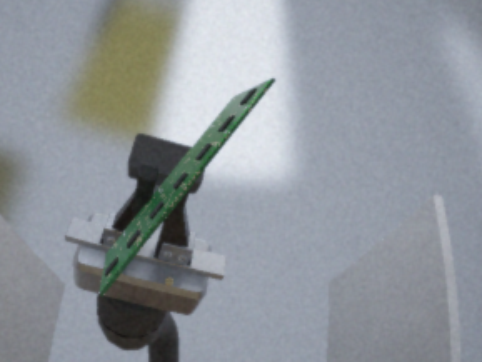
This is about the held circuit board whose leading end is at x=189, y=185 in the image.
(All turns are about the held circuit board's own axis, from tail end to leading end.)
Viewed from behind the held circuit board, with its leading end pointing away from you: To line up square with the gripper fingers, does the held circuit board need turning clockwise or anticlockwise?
clockwise
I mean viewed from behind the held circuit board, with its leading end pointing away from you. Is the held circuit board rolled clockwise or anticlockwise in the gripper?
anticlockwise
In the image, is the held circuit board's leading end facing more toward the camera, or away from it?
toward
